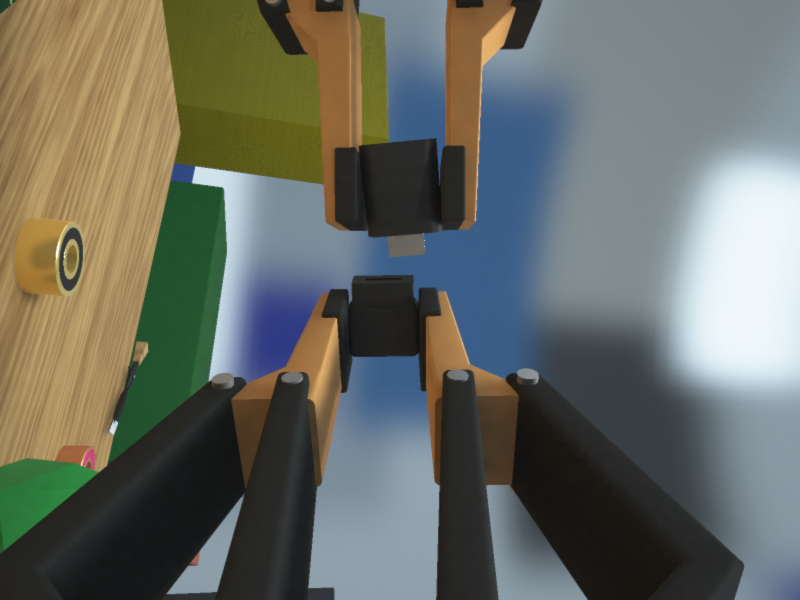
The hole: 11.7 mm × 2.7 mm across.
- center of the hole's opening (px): (383, 279)
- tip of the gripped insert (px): (407, 255)
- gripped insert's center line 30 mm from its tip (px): (398, 150)
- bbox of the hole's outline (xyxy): [364, 277, 401, 280]
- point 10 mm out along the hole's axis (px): (382, 247)
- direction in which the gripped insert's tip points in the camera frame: [0.09, 0.96, 0.28]
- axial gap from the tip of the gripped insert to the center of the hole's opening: 9.3 mm
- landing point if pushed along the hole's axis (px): (407, 285)

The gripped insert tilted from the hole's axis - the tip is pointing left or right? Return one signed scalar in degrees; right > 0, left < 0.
4

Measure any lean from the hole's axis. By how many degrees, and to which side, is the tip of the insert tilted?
4° to the right

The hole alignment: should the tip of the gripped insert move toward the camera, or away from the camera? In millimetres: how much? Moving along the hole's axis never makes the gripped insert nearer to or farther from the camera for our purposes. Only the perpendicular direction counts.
away, 8.8 mm

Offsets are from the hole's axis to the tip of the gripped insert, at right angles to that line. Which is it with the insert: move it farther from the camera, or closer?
Move it farther from the camera, 8.8 mm.
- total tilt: 4°
